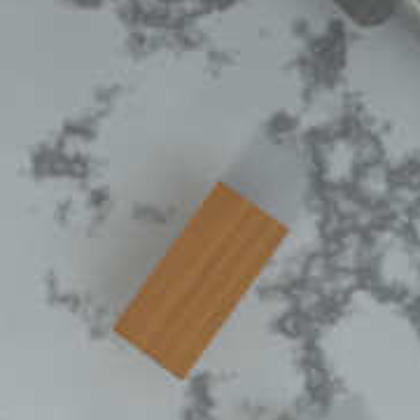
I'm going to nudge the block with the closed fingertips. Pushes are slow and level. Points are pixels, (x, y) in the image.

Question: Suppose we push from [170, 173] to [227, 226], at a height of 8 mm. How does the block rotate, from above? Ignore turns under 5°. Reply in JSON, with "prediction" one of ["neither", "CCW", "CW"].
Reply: {"prediction": "CW"}
